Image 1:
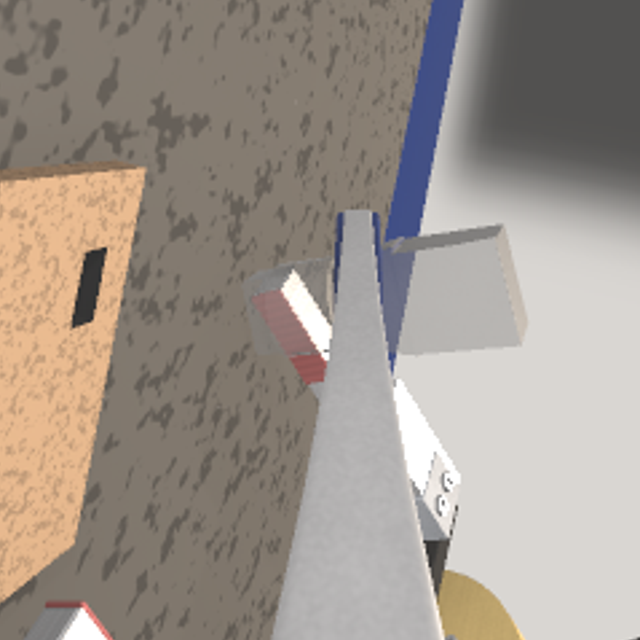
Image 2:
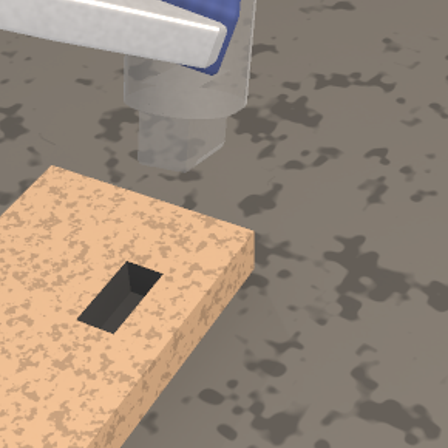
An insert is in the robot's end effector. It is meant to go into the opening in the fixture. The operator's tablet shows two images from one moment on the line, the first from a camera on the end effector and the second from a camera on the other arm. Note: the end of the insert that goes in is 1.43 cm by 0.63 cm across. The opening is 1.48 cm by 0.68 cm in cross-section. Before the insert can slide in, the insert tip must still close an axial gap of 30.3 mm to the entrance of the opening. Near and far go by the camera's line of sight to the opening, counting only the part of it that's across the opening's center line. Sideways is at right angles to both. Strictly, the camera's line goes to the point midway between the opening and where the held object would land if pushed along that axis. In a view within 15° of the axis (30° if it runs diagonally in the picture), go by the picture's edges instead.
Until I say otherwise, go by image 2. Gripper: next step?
Swing the insert's back end 9 degrees left and 20 degrees toward the camera, pivoting on its tip. Turn it 9 degrees clockwise, as seen from its back end. Shift the insert 10.8 mm left and 7.9 mm away from the camera. Then guide it straight in.
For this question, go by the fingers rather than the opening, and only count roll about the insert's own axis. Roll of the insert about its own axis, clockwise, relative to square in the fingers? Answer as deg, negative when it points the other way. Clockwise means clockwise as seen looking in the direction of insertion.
18
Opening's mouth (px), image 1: (89, 287)
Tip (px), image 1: (256, 312)
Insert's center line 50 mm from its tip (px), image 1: (500, 283)
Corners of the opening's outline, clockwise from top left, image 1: (85, 251), (108, 246), (93, 320), (69, 330)
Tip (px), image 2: (182, 155)
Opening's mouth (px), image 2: (120, 296)
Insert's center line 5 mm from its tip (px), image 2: (185, 115)
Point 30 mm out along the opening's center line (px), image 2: (94, 128)
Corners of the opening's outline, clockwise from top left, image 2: (126, 260), (163, 273), (113, 334), (75, 319)
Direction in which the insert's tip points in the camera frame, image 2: [-0.08, 0.85, 0.53]
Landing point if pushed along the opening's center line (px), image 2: (195, 324)
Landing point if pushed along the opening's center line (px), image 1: (131, 274)
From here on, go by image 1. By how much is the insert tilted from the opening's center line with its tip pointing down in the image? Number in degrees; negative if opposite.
18
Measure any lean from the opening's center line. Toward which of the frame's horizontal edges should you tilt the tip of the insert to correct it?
Toward the top edge
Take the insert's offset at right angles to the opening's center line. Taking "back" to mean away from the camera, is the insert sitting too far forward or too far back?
too far back
